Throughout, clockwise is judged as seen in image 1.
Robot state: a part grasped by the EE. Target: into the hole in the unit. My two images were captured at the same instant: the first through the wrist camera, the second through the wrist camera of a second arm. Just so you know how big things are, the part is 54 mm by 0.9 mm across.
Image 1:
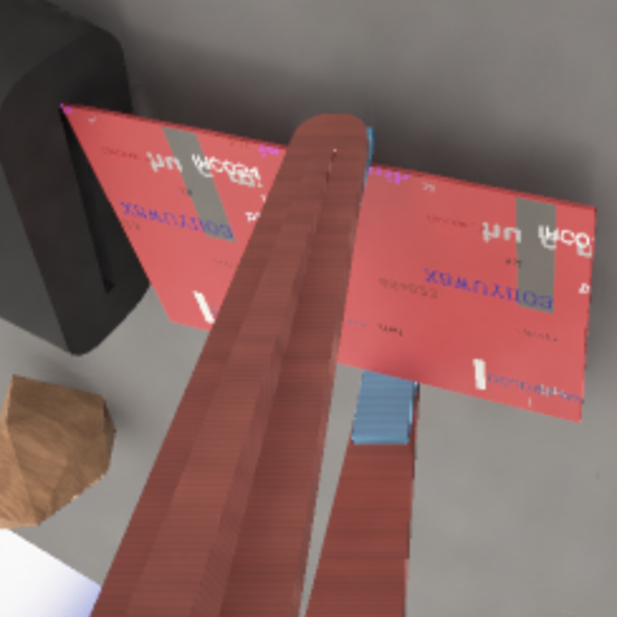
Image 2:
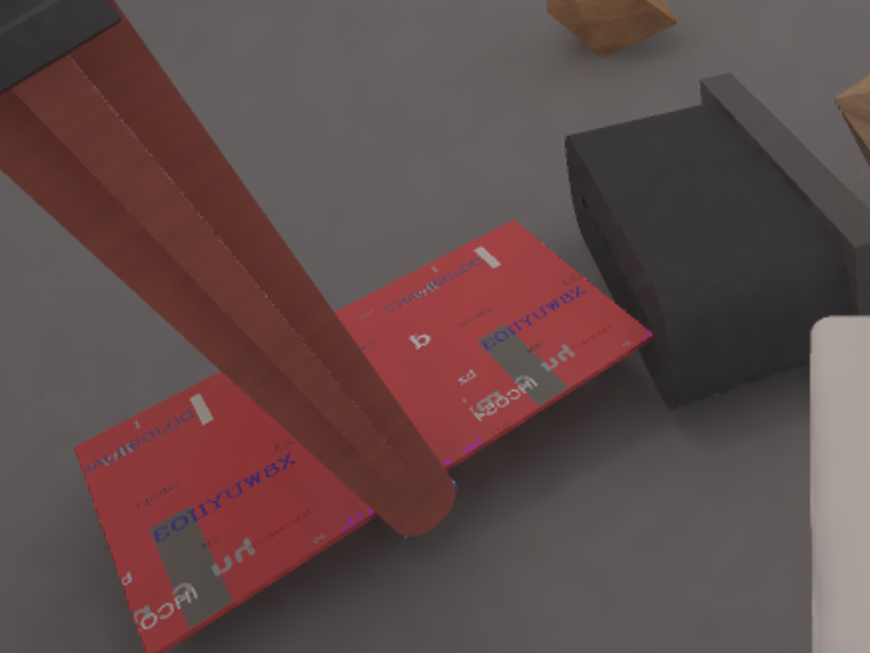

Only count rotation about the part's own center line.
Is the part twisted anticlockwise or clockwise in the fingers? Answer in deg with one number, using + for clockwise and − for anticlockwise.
4

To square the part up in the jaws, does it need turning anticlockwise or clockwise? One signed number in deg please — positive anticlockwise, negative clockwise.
4
